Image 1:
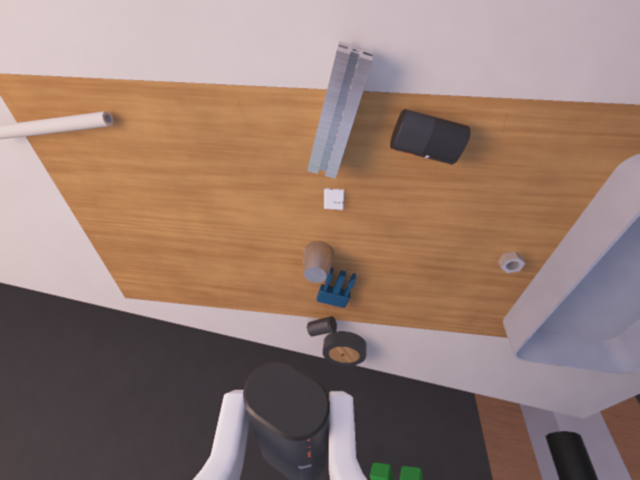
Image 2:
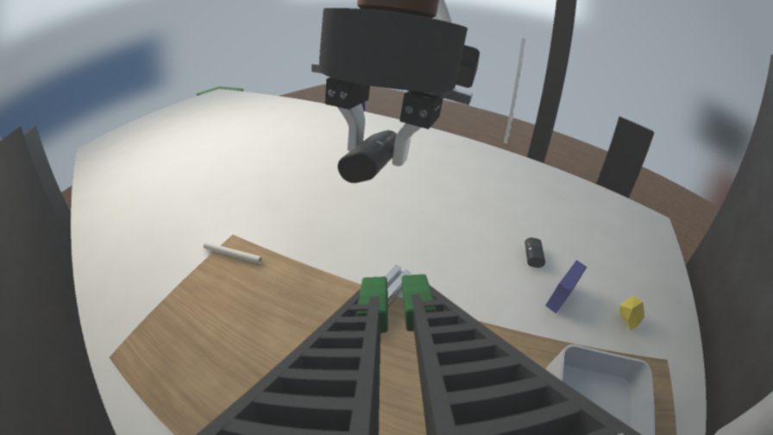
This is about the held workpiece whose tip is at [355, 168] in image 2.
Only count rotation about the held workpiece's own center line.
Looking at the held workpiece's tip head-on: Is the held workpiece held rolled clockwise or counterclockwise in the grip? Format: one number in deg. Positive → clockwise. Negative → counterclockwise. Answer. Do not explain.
-31

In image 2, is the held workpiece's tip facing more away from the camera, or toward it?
toward

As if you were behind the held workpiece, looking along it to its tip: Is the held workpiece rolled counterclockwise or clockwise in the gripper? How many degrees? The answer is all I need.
clockwise, 31°

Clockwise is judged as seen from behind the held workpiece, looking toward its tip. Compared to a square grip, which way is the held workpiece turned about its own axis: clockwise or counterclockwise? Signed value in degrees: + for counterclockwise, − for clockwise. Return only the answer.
-31
